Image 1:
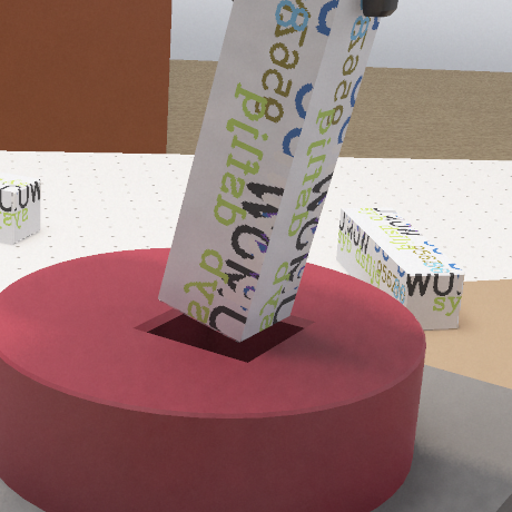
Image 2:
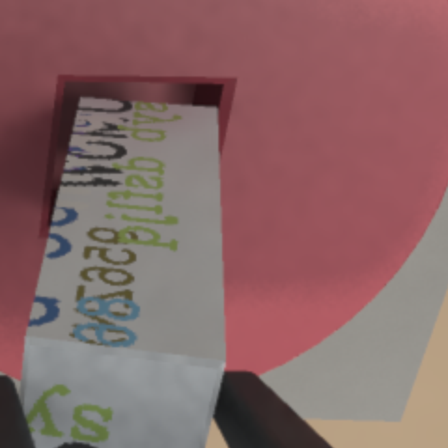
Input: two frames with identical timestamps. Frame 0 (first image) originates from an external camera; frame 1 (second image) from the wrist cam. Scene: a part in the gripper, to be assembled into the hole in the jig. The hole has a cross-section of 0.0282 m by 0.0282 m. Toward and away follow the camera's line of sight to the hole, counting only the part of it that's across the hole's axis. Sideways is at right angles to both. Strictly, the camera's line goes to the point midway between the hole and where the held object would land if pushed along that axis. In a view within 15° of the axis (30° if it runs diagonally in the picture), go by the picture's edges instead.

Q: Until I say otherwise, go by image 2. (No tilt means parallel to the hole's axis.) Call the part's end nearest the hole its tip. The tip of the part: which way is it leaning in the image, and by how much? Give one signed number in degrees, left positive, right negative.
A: -11.2°
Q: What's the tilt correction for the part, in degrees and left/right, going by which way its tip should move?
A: 11.2° left
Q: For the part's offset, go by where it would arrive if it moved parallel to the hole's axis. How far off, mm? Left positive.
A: -0.6 mm
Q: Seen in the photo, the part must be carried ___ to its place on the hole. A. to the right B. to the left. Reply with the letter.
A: B
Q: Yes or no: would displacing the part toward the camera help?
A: No
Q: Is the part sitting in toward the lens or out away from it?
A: in
